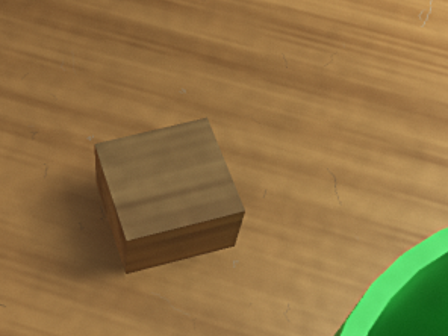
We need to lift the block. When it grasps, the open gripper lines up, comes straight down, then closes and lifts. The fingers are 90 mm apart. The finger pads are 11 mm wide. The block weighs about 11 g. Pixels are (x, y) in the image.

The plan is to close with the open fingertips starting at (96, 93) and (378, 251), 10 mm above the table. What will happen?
A finger catches its edge, and pushes it aside.
